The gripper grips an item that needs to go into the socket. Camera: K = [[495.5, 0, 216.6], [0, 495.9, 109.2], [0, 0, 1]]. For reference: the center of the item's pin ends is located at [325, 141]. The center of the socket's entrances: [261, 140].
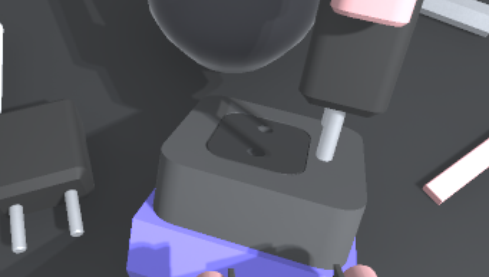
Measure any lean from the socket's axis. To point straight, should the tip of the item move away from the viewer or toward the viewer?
toward
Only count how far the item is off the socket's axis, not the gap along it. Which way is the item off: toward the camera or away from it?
Toward the camera, 15 mm.
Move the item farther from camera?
Yes
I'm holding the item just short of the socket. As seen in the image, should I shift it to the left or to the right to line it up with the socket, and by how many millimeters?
To the left, 19 mm
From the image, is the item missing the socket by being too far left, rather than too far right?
No
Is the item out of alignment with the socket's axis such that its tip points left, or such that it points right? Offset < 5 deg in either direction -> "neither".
neither
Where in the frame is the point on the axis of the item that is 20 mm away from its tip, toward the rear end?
[344, 76]
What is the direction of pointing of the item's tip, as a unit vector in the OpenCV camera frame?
[-0.15, 0.88, 0.45]
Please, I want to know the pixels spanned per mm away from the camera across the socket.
1.3
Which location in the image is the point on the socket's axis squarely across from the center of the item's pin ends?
[268, 107]
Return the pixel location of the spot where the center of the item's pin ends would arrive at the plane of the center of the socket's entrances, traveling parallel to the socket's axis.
[315, 177]
